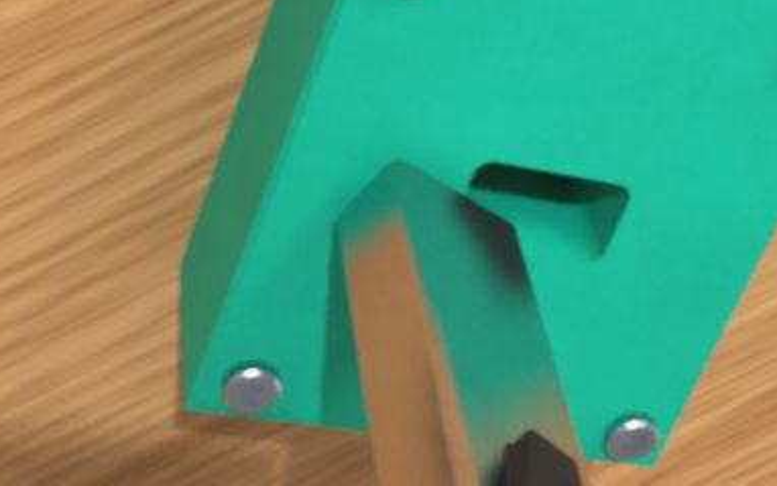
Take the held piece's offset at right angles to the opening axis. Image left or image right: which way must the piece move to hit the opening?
Image right
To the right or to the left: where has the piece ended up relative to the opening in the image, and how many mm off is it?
To the left, 11 mm
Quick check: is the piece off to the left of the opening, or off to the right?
It's off to the left.
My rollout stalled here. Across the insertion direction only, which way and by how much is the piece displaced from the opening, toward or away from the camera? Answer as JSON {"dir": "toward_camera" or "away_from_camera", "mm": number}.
{"dir": "toward_camera", "mm": 5}
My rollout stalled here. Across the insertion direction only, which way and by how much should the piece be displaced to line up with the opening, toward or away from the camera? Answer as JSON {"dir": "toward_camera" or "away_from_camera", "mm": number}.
{"dir": "away_from_camera", "mm": 5}
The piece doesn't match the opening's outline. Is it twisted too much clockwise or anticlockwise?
clockwise
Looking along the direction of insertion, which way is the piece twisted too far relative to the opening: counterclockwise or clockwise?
clockwise
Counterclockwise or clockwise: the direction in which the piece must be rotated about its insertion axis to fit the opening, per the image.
counterclockwise
